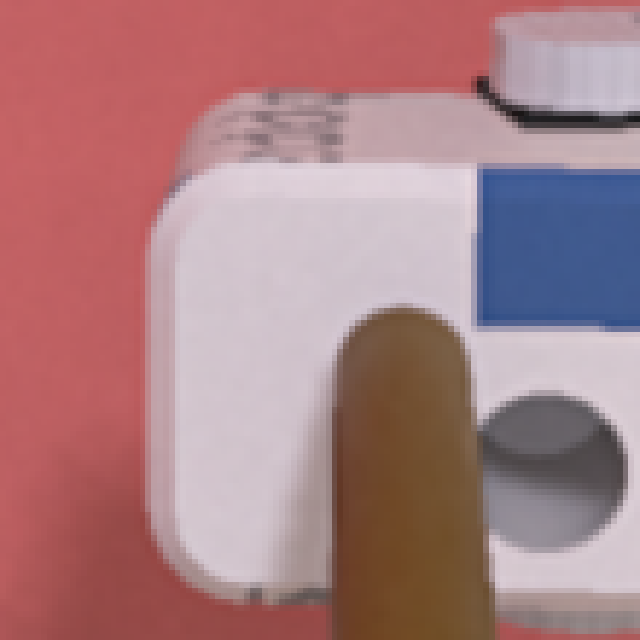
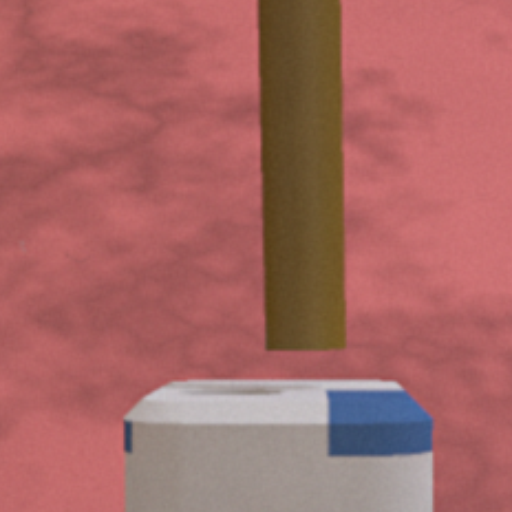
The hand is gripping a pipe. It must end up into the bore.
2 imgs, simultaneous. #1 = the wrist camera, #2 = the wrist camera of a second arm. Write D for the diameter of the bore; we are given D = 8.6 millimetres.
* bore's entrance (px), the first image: (545, 473)
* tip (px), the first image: (402, 373)
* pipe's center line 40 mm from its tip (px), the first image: (412, 628)
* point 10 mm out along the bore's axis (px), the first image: (549, 527)
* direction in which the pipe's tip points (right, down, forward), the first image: [-0.01, -0.36, 0.93]
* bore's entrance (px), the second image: (231, 392)
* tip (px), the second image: (305, 349)
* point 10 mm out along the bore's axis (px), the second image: (231, 267)
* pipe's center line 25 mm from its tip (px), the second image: (300, 47)
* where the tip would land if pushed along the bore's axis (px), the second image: (305, 387)
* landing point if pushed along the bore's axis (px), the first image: (403, 357)
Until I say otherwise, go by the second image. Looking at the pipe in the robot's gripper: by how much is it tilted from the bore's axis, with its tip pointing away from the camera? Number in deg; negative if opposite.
1
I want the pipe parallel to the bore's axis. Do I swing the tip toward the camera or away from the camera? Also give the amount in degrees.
toward, 1 degree
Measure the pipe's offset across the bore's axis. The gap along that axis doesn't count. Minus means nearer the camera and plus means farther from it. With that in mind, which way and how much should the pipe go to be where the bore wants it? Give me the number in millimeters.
-7 mm
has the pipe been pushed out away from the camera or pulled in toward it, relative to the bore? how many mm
pushed out away from the camera, 7 mm
